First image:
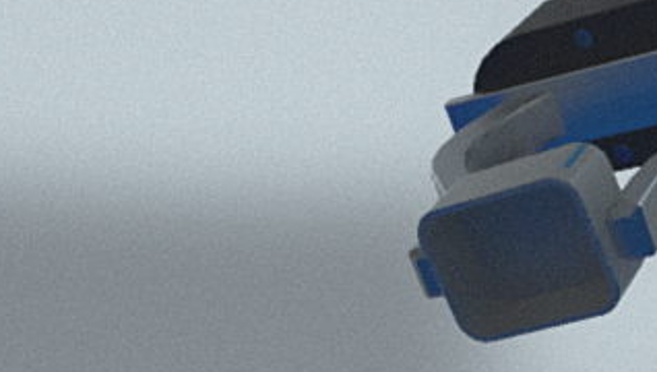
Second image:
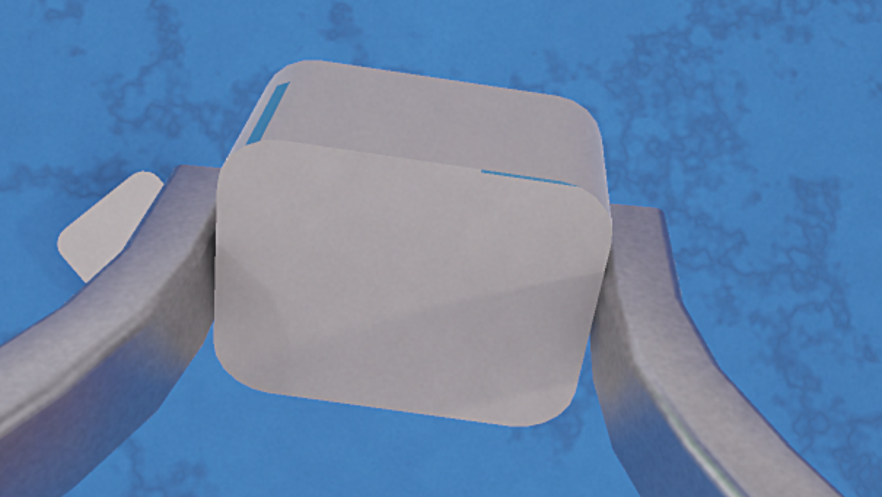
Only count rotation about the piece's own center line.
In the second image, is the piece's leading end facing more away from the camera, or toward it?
Away
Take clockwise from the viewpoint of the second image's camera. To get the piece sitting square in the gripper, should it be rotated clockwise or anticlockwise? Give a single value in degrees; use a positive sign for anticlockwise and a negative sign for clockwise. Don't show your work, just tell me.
+4
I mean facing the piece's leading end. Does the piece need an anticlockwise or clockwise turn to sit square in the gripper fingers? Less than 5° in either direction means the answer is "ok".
ok
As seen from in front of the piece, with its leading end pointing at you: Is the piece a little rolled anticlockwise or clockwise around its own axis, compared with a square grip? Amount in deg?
Anticlockwise, 4°
